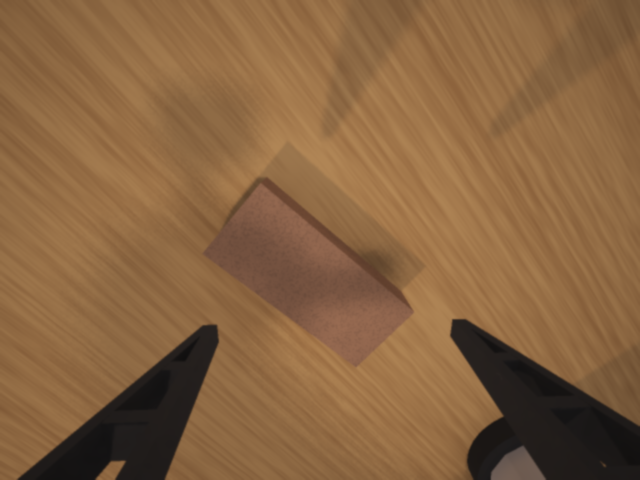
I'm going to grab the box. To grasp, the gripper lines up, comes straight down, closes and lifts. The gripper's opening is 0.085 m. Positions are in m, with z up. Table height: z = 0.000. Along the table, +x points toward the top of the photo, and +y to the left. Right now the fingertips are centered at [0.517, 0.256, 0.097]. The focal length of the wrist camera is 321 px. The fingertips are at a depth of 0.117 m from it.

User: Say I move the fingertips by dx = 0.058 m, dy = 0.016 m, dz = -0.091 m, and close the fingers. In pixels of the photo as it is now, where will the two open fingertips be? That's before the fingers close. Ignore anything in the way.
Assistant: [222, 156] and [369, 155]

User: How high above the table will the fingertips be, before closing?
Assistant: 0.006 m

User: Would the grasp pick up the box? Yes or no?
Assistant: No

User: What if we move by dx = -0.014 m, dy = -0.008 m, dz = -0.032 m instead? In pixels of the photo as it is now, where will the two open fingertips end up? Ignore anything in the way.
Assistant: [256, 319] and [435, 315]

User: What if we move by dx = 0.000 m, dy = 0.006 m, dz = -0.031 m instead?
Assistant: [221, 293] and [407, 290]

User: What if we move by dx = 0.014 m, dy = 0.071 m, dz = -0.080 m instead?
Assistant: [126, 234] and [275, 232]

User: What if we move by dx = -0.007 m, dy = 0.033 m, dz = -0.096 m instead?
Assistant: [206, 259] and [337, 257]

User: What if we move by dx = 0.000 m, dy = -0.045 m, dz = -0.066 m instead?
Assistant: [329, 263] and [478, 261]

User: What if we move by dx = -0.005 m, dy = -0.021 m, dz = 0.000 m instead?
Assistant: [277, 343] and [504, 337]

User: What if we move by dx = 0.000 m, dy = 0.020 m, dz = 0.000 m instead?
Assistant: [161, 334] and [397, 328]

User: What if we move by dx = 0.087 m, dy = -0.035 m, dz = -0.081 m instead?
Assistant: [311, 99] and [470, 100]
